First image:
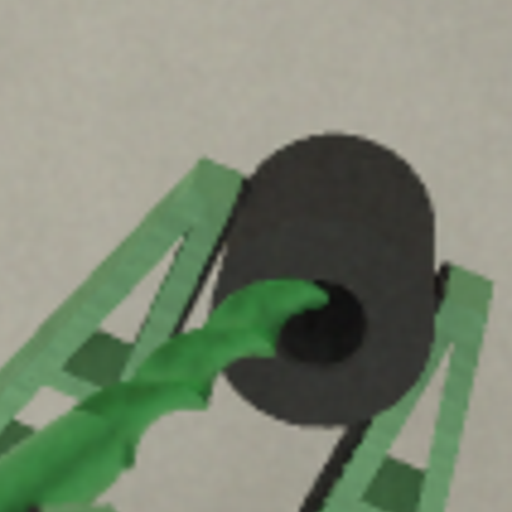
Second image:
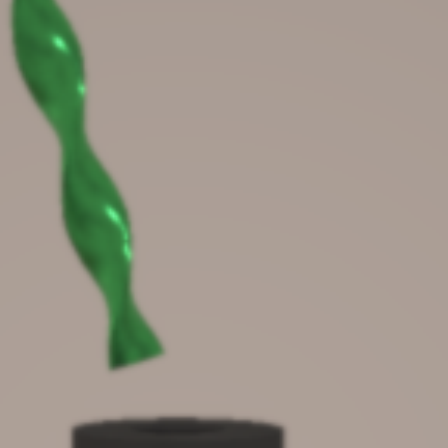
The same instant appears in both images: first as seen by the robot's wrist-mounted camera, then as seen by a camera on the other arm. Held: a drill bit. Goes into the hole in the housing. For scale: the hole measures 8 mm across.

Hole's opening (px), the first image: (320, 325)
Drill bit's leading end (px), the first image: (294, 294)
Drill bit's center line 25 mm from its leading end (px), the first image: (188, 373)
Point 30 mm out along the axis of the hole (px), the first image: (302, 462)
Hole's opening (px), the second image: (177, 428)
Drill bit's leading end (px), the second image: (137, 362)
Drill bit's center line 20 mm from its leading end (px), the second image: (76, 150)
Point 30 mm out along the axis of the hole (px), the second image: (177, 89)
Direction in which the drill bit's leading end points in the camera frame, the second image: [0.27, 0.94, 0.21]
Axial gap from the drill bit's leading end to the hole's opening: 5.8 mm
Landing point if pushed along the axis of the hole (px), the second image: (137, 424)
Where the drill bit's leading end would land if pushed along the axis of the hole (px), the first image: (298, 271)
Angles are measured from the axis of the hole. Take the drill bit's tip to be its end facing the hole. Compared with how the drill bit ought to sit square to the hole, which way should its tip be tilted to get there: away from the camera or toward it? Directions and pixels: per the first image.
Toward it
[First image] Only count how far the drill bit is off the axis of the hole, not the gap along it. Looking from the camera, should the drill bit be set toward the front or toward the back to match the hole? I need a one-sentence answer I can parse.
It should be set toward the back.
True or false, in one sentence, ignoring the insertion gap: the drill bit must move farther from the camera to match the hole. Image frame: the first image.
True, it must move farther from the camera.
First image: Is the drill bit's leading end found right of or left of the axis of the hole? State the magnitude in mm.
2.6 mm left
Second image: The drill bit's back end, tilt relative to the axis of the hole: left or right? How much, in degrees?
16 degrees left
